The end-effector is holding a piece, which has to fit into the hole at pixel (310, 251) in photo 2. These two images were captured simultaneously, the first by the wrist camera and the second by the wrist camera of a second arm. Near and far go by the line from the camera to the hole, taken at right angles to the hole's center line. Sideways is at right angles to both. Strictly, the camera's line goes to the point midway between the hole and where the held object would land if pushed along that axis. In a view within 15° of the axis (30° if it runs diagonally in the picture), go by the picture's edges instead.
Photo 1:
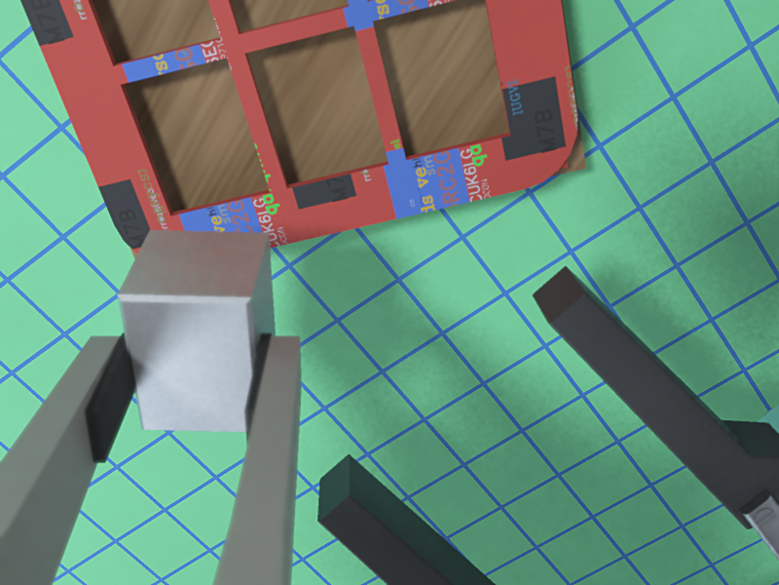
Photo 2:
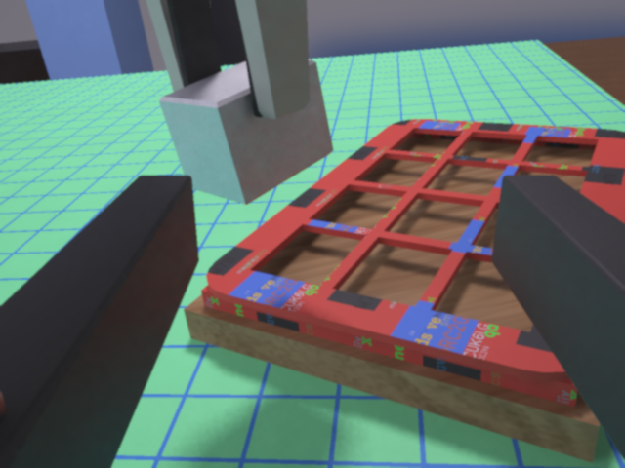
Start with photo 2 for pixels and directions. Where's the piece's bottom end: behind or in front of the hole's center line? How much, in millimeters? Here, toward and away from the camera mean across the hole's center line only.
20.0 mm in front
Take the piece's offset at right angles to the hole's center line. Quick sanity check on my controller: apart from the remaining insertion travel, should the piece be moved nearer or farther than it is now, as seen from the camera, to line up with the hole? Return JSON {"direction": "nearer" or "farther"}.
{"direction": "farther"}
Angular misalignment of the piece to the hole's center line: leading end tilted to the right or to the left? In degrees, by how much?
6 degrees right
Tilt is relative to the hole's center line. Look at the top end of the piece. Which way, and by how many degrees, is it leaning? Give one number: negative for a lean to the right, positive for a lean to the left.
+6°
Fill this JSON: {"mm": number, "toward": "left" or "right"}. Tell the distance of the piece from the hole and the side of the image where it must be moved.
{"mm": 10.4, "toward": "right"}
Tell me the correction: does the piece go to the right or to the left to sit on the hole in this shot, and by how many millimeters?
To the right, 10.4 millimeters
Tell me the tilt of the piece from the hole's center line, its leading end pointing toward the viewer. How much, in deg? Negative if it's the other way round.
-2
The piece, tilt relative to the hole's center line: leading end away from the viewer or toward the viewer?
away
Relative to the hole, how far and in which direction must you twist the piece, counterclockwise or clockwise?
Twist it 14° counterclockwise.
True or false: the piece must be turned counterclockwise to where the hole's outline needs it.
True
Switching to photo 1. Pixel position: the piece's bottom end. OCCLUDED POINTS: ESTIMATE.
[217, 295]
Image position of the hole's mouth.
[197, 140]
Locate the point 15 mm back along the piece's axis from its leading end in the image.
[202, 338]
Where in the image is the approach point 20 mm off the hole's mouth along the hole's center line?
[181, 169]
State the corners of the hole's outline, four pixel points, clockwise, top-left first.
[120, 84], [226, 57], [270, 192], [170, 216]
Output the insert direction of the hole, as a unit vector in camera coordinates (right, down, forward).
[-0.03, -0.46, 0.89]
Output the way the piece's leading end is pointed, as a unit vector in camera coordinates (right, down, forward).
[0.02, -0.54, 0.84]
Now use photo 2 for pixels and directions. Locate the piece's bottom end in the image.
[262, 171]
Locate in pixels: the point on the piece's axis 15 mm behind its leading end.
[247, 116]
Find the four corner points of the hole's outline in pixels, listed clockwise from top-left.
[249, 270], [302, 224], [366, 234], [319, 285]
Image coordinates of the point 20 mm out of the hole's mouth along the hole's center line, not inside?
[303, 194]
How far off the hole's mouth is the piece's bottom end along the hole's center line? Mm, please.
36.5 mm
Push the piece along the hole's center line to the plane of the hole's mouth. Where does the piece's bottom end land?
[280, 290]
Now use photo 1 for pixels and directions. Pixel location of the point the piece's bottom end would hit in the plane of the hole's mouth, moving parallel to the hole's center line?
[239, 225]
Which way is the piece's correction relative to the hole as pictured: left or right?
Left
